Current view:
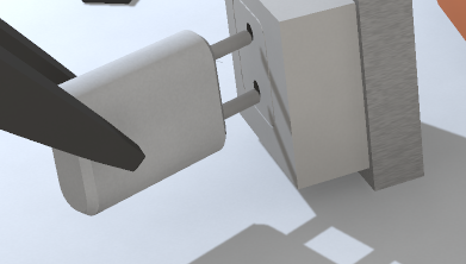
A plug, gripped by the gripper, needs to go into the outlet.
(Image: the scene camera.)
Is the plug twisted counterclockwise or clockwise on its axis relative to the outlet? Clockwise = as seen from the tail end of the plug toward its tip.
Counterclockwise

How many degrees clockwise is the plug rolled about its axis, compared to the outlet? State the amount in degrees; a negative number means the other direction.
-3.2

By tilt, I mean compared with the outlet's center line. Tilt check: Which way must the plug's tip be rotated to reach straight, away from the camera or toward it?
The tip must be rotated 19.5° toward the camera.

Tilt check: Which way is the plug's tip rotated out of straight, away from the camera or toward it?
The tip is rotated 19.5° away from the camera.

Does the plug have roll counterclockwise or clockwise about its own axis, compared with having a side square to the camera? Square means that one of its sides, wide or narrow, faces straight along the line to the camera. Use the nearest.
Clockwise

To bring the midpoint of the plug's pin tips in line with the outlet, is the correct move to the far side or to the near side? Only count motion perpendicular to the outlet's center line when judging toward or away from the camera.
Far side

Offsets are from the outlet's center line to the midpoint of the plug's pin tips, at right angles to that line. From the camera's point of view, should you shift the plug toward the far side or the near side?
The far side

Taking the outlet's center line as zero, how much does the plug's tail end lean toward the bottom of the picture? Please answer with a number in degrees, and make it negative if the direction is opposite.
+9.1

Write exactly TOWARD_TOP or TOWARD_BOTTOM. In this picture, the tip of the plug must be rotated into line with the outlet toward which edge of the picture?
TOWARD_BOTTOM

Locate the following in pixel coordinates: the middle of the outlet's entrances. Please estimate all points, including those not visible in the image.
(253, 60)

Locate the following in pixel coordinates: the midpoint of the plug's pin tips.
(252, 66)

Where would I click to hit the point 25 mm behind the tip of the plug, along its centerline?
(184, 99)

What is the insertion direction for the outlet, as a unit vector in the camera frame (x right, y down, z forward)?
[0.89, -0.23, 0.39]

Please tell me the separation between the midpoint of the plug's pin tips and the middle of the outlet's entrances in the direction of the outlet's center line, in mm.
1.7

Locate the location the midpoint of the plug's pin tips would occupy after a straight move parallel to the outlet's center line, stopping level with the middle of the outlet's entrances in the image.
(257, 64)

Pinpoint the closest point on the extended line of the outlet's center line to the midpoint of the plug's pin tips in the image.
(247, 62)
